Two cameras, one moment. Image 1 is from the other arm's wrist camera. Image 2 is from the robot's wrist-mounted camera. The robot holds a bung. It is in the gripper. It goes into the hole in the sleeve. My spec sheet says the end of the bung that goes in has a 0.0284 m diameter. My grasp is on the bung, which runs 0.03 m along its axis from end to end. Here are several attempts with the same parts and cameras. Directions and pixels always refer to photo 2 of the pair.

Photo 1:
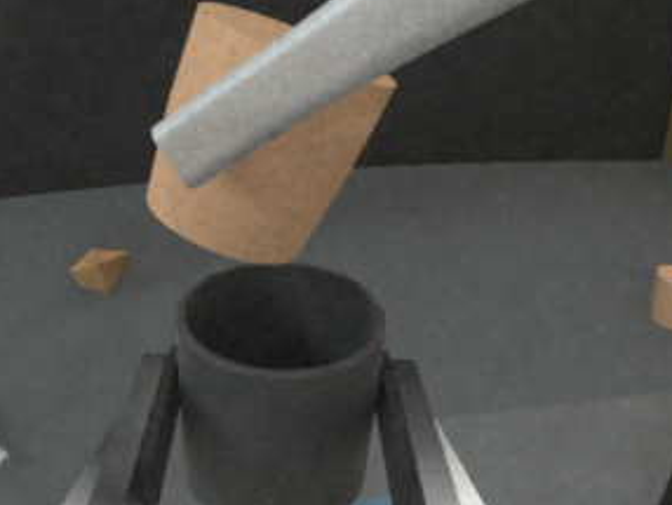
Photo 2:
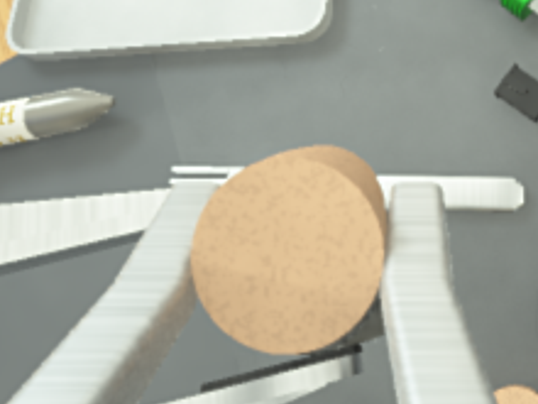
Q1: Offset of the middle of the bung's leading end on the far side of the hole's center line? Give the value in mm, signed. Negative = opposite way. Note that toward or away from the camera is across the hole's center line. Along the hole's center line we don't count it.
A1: -4.1
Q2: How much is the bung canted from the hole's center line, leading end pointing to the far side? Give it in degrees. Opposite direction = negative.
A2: 13
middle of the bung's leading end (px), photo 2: (322, 209)
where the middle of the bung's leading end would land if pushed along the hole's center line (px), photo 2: (340, 214)

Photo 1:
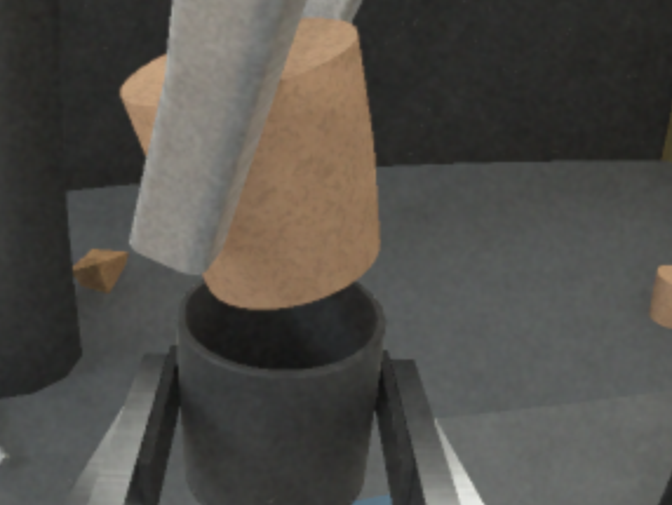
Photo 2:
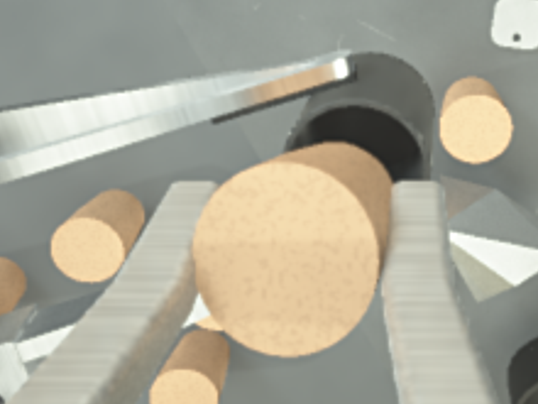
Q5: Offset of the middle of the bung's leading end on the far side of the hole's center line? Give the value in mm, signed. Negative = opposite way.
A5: 2.7
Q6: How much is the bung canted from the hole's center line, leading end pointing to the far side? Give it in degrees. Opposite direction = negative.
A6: 12
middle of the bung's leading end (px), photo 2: (334, 206)
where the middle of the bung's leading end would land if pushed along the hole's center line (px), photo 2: (343, 178)

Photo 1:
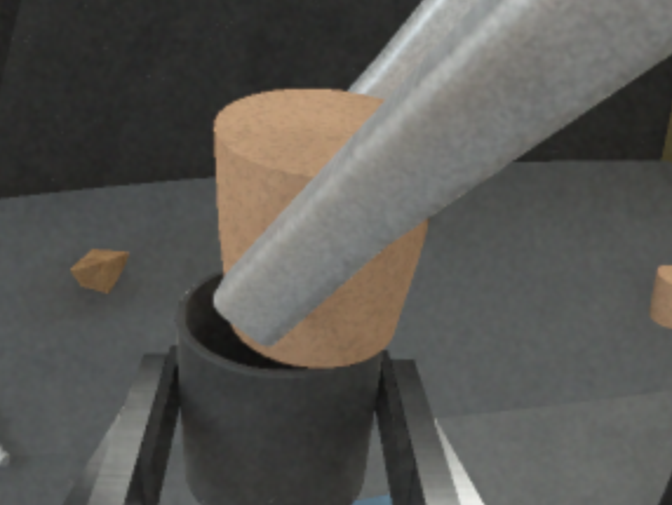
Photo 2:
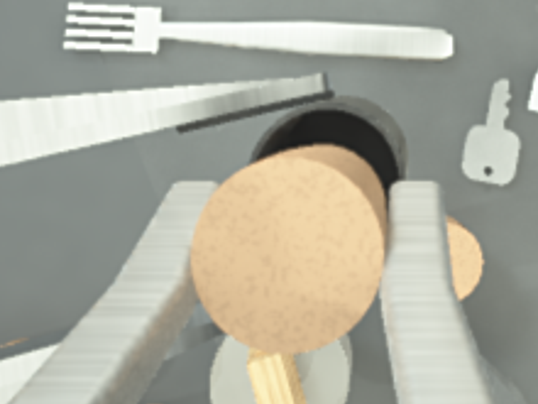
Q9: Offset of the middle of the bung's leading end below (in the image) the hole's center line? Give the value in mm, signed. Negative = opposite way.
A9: 4.9
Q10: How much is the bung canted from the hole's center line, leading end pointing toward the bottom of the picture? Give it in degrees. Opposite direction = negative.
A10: -2
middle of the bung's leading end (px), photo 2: (322, 209)
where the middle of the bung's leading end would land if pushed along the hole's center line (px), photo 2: (322, 208)

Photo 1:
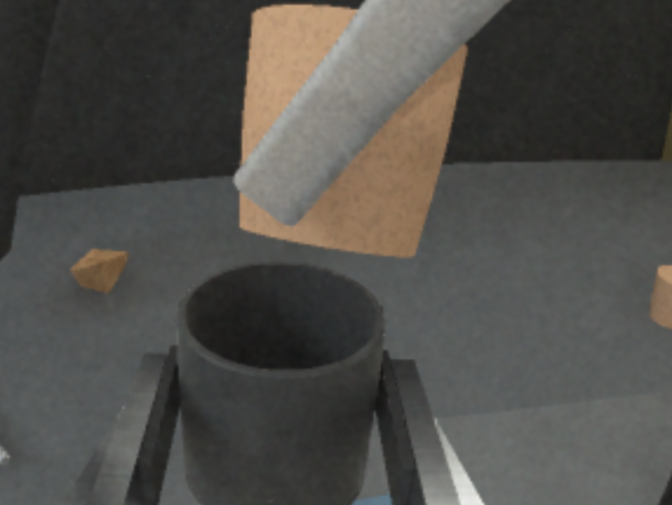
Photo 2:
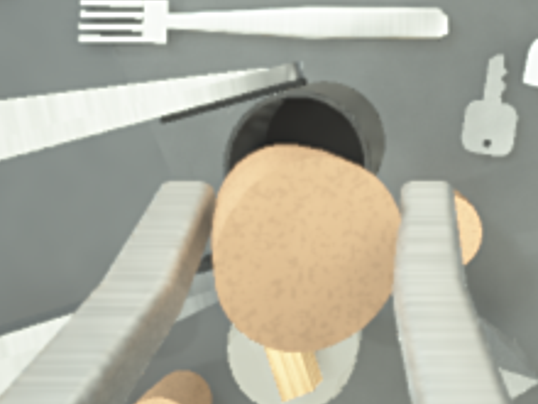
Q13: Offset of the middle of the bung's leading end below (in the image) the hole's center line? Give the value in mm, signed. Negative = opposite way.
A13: 6.3
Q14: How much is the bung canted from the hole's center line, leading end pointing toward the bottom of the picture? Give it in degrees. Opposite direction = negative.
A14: -1
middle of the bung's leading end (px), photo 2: (281, 209)
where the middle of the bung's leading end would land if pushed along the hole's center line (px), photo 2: (296, 194)

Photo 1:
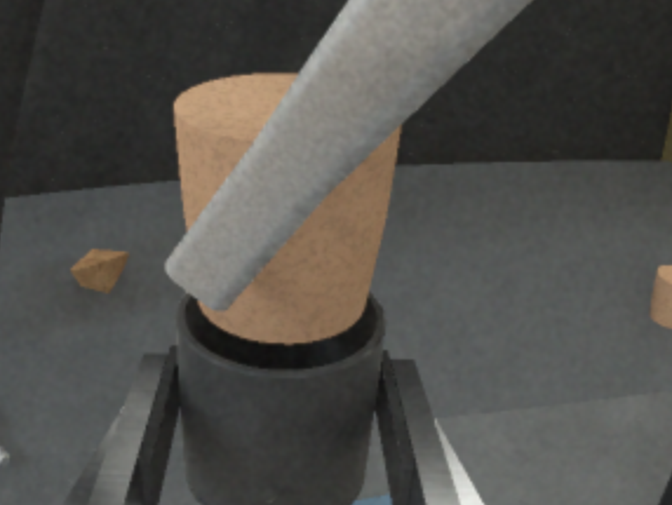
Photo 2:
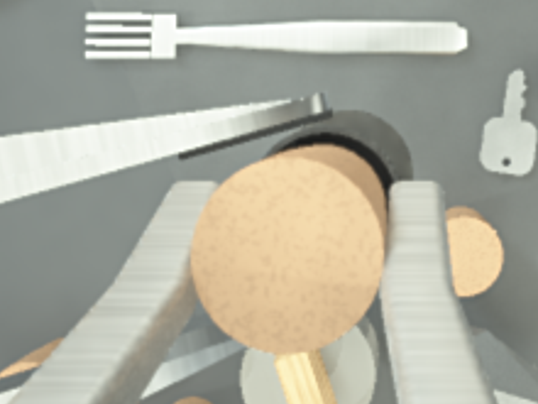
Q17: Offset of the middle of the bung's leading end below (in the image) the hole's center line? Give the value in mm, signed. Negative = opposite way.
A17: 0.0
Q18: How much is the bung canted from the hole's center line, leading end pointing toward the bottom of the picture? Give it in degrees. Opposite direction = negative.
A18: 0
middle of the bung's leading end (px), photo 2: (322, 209)
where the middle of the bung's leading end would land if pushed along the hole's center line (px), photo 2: (325, 205)
